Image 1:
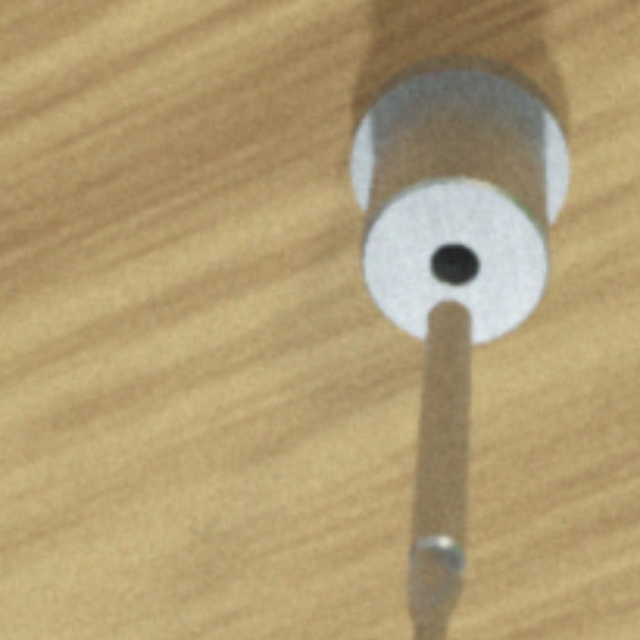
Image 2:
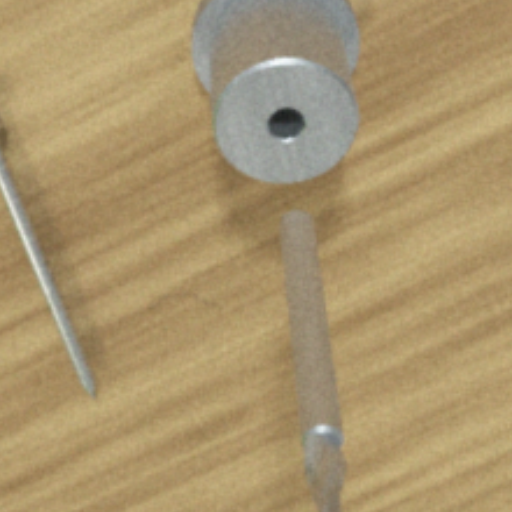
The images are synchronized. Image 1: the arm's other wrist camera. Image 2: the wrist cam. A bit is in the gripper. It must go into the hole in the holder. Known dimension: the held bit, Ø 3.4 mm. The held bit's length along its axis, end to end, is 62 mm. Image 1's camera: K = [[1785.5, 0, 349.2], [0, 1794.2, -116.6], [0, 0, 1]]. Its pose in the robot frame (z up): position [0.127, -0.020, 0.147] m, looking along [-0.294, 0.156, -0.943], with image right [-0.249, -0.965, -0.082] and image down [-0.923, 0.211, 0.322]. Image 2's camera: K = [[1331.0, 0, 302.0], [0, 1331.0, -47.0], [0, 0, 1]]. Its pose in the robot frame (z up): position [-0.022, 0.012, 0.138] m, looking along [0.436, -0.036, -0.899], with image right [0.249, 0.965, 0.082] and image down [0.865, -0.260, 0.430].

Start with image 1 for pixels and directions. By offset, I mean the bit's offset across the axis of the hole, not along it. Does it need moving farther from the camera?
Yes.
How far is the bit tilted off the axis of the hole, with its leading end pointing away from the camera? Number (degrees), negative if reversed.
2
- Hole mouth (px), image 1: (454, 265)
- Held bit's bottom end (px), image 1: (449, 317)
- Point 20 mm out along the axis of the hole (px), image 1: (447, 414)
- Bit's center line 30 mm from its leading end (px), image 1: (435, 590)
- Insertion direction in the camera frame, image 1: [0.08, -0.32, 0.94]
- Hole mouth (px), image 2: (286, 124)
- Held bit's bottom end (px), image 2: (296, 221)
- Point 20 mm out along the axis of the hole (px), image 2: (301, 244)
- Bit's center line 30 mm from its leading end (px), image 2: (326, 467)
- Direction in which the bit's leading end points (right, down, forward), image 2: [-0.08, -0.46, 0.89]
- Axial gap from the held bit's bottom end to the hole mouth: 12.5 mm
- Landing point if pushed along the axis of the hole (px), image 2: (287, 149)
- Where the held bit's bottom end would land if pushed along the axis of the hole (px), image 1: (454, 231)
